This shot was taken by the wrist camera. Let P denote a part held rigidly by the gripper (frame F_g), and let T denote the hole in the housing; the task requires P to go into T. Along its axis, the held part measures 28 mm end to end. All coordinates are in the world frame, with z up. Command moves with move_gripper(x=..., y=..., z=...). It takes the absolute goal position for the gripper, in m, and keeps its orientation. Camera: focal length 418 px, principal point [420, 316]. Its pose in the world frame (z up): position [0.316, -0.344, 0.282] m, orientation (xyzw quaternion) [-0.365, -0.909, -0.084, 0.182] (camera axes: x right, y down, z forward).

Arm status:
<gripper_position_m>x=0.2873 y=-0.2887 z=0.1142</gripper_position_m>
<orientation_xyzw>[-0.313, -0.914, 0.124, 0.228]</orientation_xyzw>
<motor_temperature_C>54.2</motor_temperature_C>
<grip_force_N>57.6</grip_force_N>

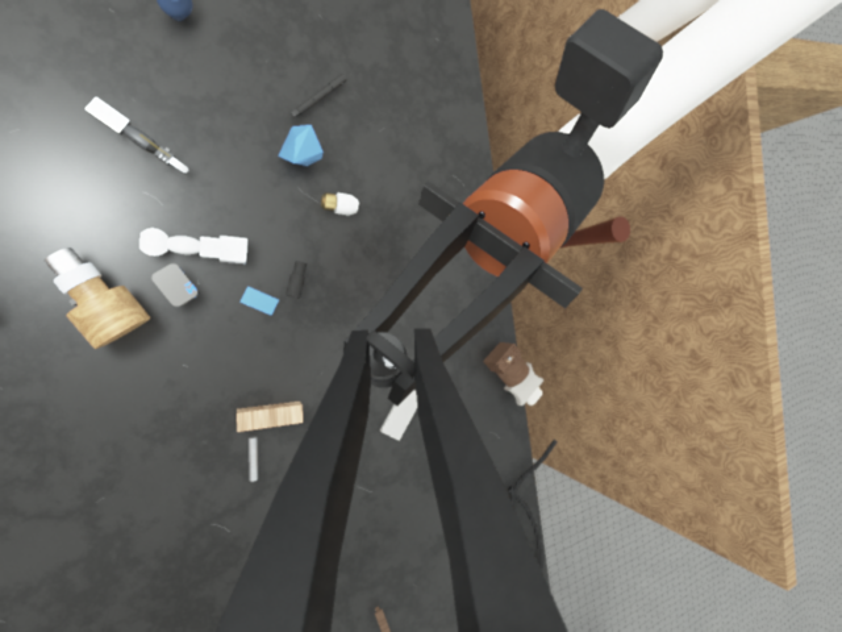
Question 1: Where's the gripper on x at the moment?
0.2873
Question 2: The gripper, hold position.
move_gripper(x=0.2873, y=-0.2887, z=0.1142)
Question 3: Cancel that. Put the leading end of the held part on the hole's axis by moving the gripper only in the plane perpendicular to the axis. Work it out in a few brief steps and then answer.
Now at x=0.2873 y=-0.2887 z=0.1142
Move by x=0.0000 y=-0.0062 z=-0.0034
x: 0.2873 + 0.0000 = 0.2873
y: -0.2887 - 0.0062 = -0.2949
z: 0.1142 - 0.0034 = 0.1108
So: move_gripper(x=0.2873, y=-0.2949, z=0.1108)
